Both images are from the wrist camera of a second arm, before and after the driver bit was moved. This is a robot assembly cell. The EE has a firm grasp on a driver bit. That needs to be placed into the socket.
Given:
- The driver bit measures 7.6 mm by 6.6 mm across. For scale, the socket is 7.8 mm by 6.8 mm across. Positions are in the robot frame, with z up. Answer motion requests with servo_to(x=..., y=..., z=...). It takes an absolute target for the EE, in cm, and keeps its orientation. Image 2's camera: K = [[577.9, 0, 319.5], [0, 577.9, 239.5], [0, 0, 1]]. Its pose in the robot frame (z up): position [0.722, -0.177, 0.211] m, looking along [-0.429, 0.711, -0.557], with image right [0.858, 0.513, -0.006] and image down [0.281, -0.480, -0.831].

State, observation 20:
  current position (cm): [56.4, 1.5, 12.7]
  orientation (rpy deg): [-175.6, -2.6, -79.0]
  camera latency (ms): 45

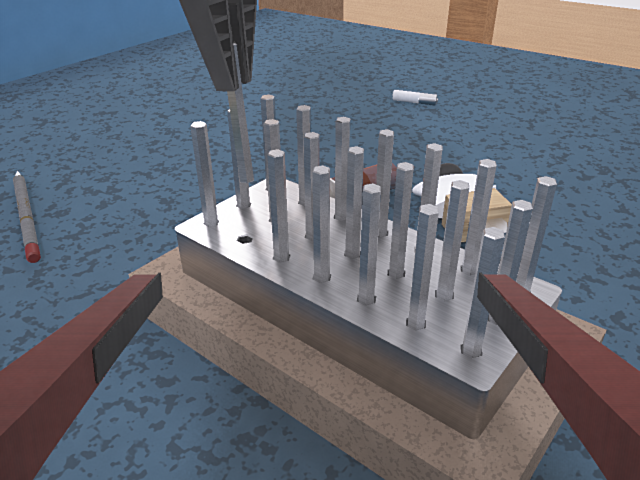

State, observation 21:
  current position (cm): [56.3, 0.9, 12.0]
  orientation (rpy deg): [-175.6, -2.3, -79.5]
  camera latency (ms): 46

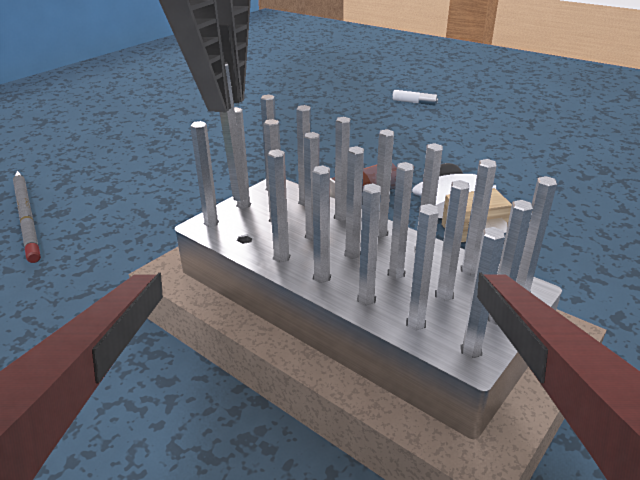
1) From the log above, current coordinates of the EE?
[56.3, 0.9, 12.0]
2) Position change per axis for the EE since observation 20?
[-0.1, -0.6, -0.7]
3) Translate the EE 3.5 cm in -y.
servo_to(x=56.3, y=-2.6, z=12.0)
